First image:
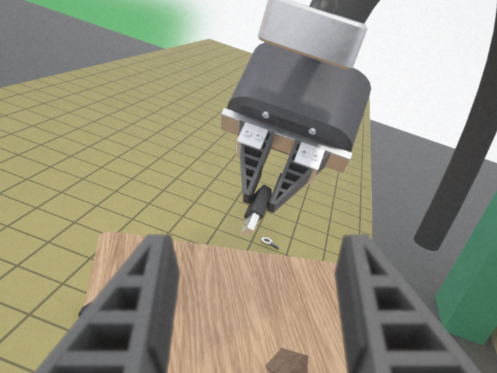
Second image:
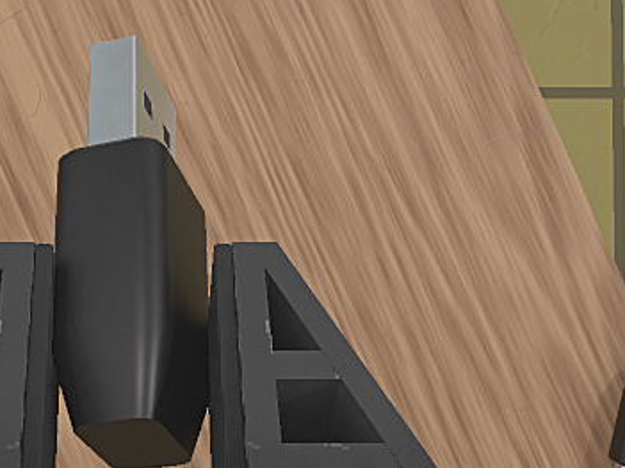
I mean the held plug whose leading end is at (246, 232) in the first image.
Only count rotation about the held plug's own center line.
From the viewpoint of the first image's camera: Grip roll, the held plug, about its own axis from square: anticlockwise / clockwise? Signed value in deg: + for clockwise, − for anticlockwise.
19
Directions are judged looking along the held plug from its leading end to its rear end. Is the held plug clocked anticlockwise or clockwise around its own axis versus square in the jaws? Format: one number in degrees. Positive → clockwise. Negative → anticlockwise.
19
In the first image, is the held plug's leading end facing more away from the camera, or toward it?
toward
